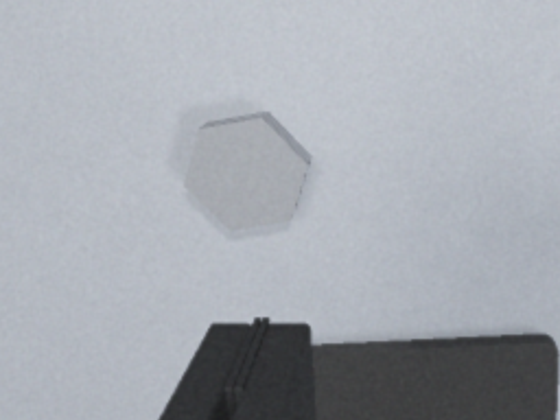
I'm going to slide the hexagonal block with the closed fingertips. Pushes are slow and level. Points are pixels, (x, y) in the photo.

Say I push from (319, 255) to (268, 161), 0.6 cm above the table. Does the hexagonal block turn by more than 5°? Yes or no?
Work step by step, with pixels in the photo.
In the photo, it goes mostly up.
The center of mass is at (249, 171).
The push's line passes right of the center of mass.
Pushing up, right of the center of mass, turns it counterclockwise.
Answer: Yes
